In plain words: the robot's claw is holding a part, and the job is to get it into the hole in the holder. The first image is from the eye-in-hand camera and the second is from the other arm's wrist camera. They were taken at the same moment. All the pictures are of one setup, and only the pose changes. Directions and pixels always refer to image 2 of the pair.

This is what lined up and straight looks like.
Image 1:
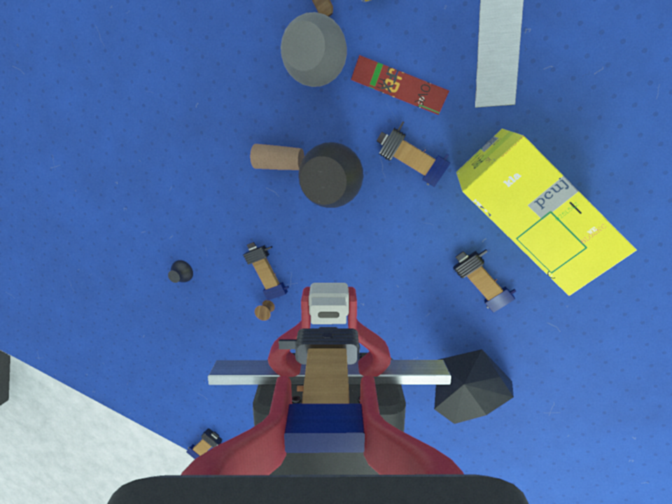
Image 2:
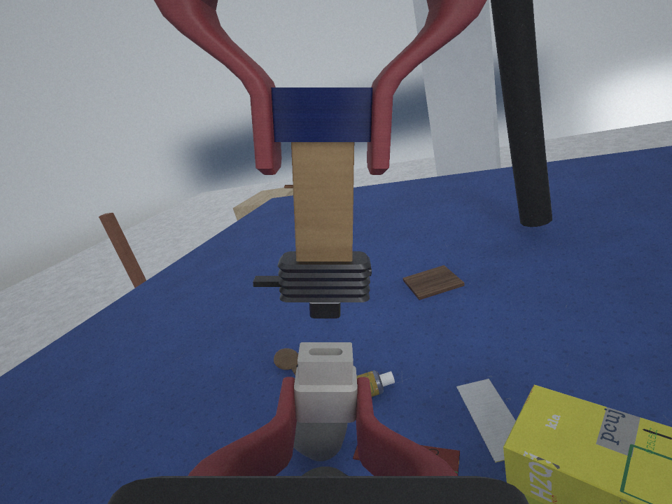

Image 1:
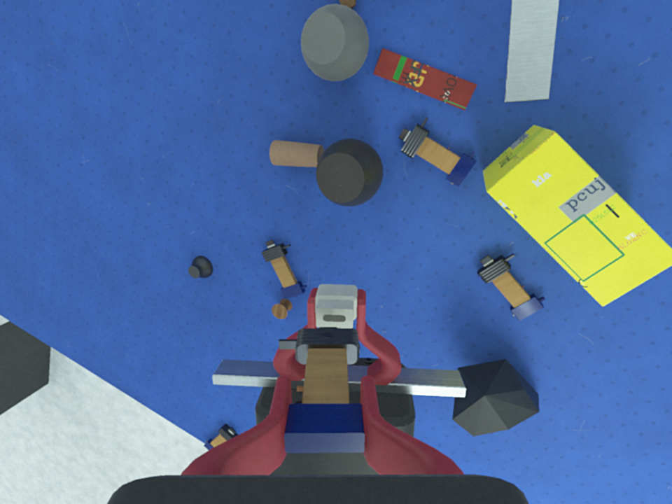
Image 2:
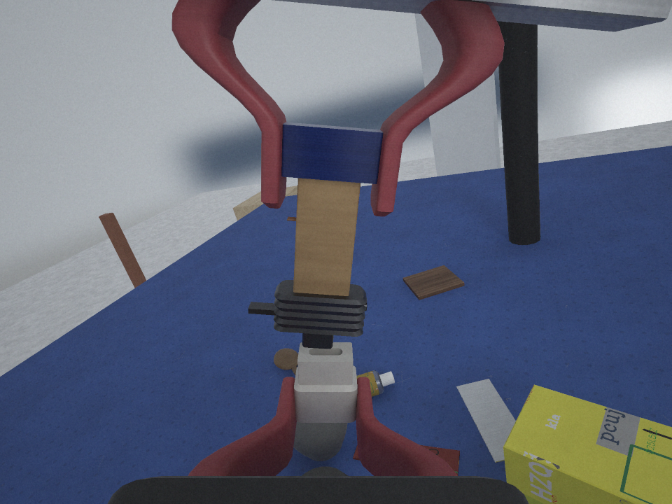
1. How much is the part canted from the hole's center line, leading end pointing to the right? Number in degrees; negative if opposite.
-5
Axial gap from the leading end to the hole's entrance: 4.4 mm

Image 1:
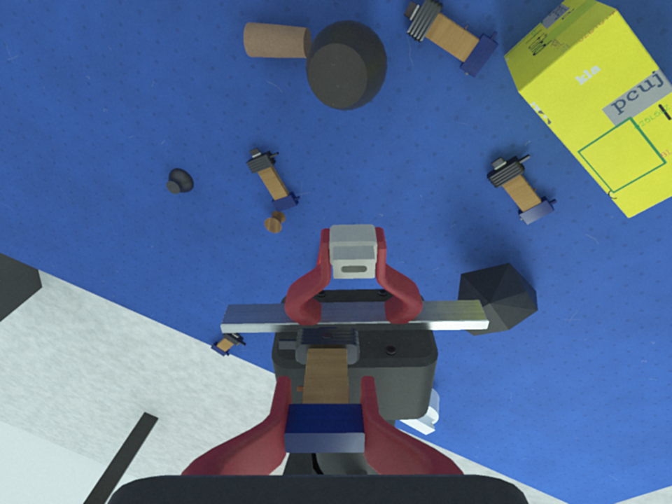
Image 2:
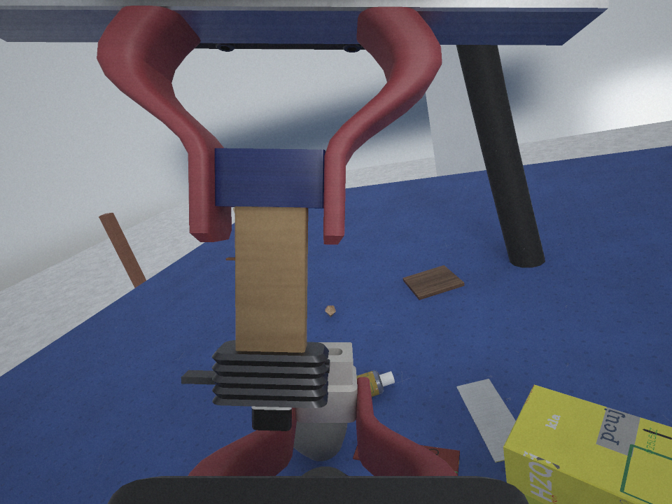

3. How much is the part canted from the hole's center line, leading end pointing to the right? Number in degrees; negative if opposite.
-3

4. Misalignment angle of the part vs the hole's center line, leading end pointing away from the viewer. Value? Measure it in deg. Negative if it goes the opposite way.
-17
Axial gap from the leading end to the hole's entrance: 2.8 mm

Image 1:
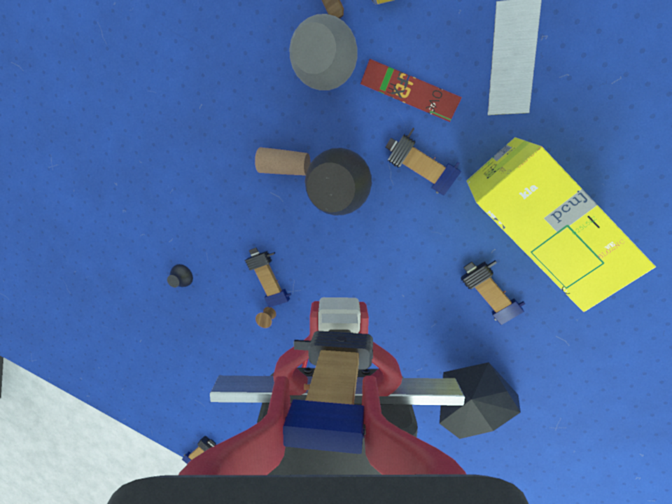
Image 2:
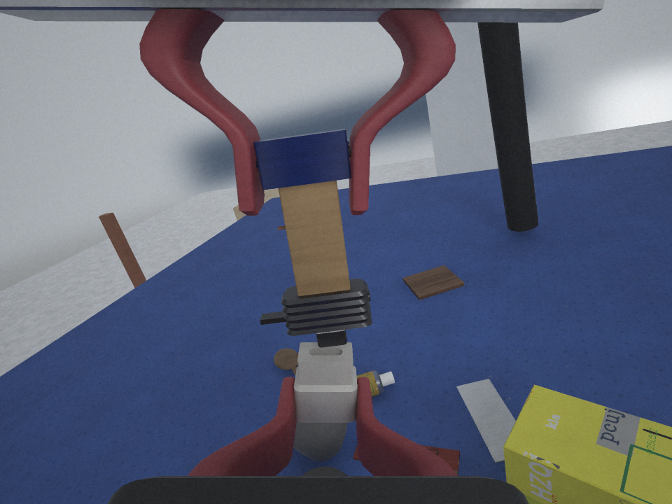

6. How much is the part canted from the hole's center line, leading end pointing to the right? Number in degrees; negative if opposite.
7

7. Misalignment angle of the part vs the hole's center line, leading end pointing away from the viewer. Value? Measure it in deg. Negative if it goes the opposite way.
-3
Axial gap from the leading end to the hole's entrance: 2.2 mm
